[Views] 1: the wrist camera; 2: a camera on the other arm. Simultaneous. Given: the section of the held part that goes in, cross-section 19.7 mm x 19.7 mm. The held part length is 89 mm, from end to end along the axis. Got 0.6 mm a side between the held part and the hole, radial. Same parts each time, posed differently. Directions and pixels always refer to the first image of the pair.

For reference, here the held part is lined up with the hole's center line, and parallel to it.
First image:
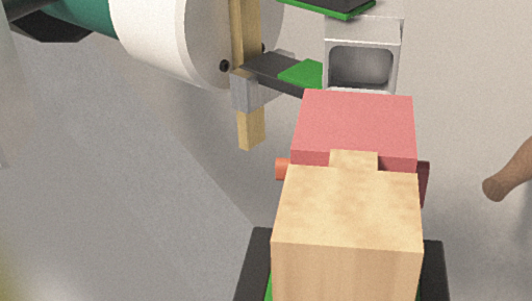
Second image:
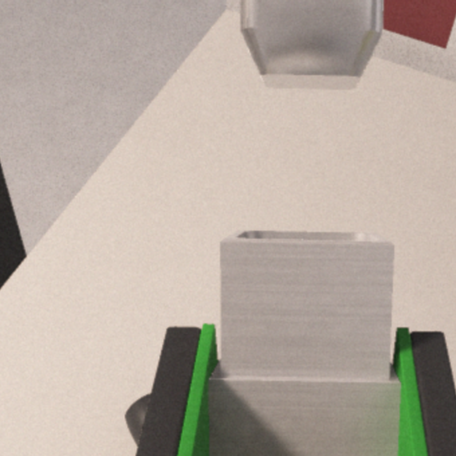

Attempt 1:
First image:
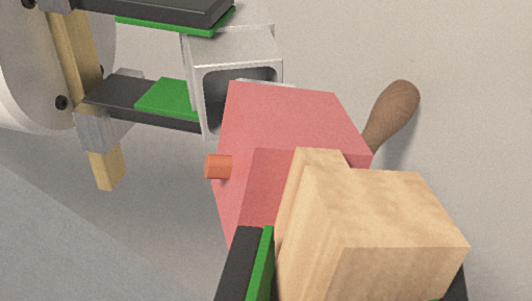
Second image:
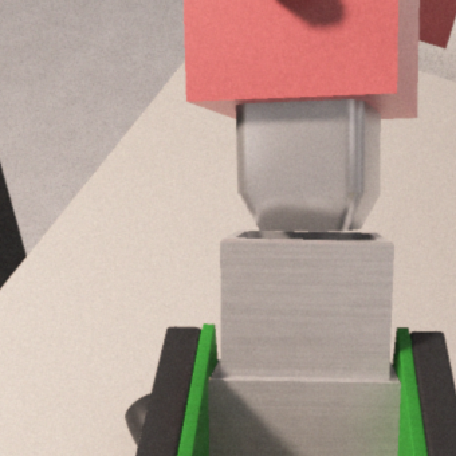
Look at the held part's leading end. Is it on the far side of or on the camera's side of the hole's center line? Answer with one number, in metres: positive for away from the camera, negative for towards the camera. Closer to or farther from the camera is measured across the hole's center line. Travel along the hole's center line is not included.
0.002
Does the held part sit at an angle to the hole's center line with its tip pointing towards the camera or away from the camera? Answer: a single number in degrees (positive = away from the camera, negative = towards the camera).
1
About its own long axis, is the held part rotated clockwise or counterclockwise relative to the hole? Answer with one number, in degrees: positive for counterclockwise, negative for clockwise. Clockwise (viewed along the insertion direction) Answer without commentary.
-14
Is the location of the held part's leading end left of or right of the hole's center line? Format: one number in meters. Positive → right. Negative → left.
0.004
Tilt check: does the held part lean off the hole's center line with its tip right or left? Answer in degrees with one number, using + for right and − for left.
-2
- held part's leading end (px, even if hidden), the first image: (256, 103)
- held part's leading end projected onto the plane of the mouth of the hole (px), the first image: (256, 102)
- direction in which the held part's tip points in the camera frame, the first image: [-0.31, -0.64, 0.70]

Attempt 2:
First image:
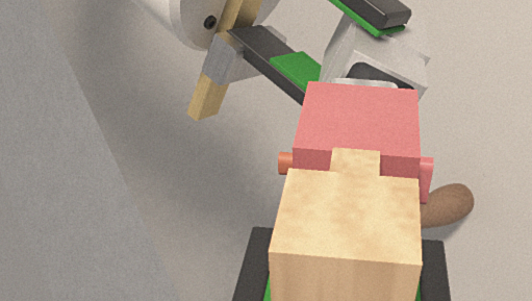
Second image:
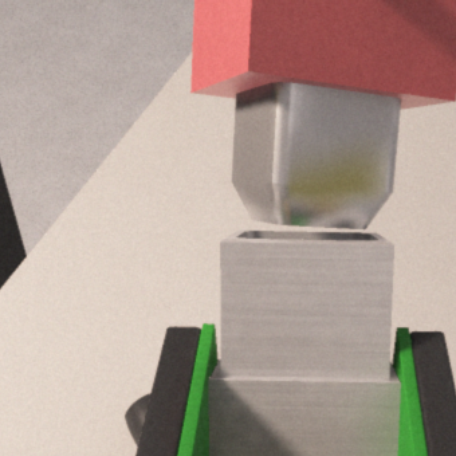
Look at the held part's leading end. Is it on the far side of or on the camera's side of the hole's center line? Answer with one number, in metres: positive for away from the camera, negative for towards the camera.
-0.001
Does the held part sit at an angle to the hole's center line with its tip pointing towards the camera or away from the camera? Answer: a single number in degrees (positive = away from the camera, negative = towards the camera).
-3
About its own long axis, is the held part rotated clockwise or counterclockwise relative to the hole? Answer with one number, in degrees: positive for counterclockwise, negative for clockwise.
24
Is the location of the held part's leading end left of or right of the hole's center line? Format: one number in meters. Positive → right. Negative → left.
-0.003
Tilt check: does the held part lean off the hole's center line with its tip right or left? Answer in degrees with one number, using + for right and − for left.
1
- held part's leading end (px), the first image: (362, 101)
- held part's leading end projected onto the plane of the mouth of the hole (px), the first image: (362, 98)
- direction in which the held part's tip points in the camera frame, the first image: [0.08, -0.66, 0.74]

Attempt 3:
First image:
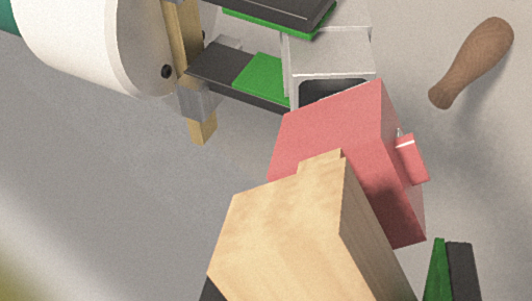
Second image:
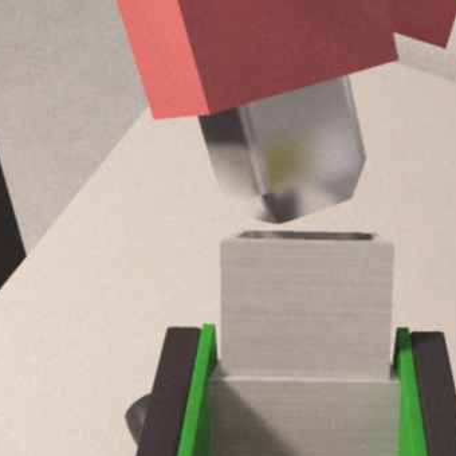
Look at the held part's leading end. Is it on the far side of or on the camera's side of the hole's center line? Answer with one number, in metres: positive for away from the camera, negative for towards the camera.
0.000
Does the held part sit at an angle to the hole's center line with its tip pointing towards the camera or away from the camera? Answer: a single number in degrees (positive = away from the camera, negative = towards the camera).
17
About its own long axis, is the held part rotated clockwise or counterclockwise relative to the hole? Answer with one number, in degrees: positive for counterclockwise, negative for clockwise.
27
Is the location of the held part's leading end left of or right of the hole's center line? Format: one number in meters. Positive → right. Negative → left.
0.007
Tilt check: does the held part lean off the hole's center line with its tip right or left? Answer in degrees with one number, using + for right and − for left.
8
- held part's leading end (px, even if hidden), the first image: (356, 110)
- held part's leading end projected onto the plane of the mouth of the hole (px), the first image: (355, 101)
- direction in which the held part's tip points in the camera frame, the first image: [0.06, -0.63, 0.78]

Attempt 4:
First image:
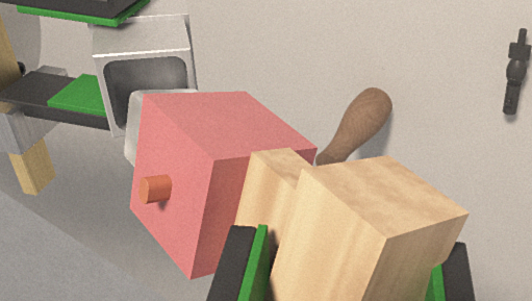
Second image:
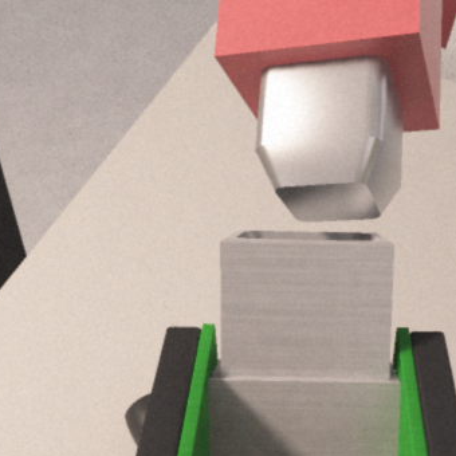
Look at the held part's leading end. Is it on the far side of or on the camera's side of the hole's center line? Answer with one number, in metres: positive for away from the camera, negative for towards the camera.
0.003
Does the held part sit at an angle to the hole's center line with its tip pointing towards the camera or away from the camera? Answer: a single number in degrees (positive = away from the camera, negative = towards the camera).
-1
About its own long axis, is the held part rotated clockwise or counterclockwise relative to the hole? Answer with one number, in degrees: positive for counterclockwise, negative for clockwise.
-17
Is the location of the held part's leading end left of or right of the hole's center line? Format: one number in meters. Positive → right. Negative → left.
0.000
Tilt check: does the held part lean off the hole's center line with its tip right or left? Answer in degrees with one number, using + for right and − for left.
-24
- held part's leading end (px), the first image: (153, 114)
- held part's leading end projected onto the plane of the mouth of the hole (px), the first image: (152, 105)
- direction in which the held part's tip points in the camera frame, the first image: [-0.65, -0.56, 0.52]

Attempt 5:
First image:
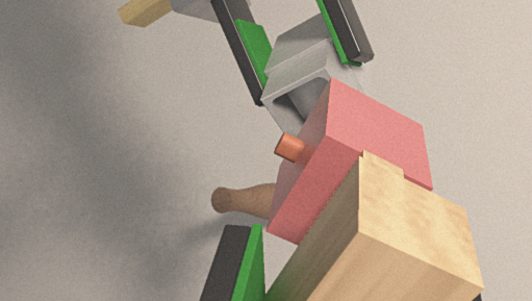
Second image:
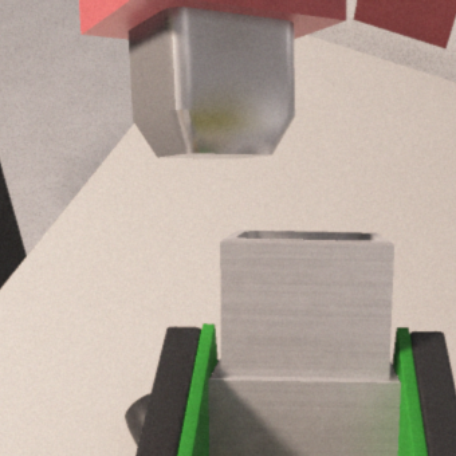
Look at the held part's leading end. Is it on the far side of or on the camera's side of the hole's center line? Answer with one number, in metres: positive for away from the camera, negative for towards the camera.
-0.009
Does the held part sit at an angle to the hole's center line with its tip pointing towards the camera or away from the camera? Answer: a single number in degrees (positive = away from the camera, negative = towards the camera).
1
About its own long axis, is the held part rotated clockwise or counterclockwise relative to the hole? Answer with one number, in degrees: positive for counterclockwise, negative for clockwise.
32
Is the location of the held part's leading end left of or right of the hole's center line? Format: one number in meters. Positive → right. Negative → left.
0.012
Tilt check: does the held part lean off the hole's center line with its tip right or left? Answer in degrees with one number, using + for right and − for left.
-2
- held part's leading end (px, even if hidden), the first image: (349, 113)
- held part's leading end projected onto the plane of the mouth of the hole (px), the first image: (351, 95)
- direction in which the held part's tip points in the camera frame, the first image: [0.03, -0.62, 0.79]
